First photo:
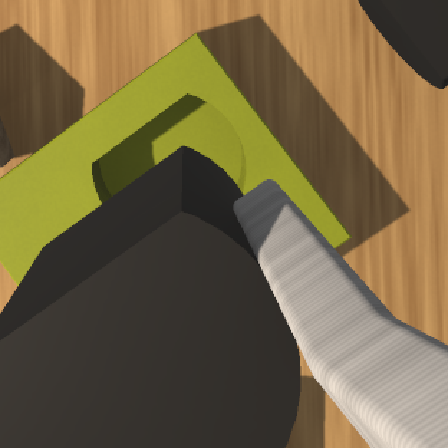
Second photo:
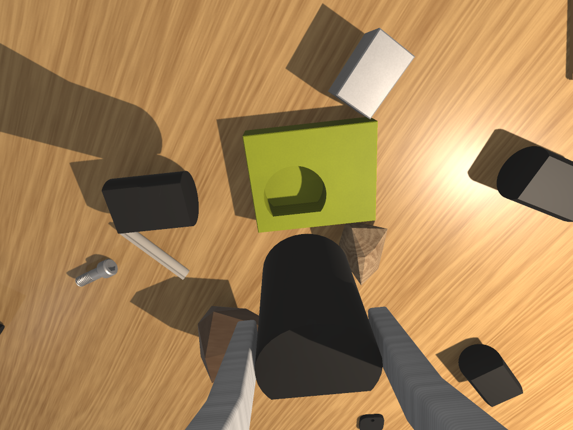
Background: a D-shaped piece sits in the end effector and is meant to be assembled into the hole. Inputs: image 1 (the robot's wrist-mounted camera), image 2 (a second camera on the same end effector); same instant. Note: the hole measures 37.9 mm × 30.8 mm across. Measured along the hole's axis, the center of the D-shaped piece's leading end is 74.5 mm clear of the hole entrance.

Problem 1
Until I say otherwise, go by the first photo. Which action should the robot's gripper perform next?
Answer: It's lined up and straight, so slide it straight in.
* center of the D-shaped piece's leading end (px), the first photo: (149, 246)
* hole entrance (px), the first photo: (167, 167)
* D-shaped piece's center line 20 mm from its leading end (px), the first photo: (142, 288)
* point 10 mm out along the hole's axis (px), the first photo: (166, 175)
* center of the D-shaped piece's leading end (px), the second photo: (305, 271)
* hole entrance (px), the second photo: (295, 196)
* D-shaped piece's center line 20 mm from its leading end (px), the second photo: (310, 307)
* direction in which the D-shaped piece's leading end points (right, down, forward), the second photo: [-0.02, -0.43, 0.90]
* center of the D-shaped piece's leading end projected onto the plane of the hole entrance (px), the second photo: (295, 198)
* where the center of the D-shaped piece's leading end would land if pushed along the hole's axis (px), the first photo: (164, 162)
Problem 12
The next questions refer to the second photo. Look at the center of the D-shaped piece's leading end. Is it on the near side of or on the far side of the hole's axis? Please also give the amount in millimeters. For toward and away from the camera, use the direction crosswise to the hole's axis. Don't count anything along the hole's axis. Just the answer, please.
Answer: 1 mm to the far side
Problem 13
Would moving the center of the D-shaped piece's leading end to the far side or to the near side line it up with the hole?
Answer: near side
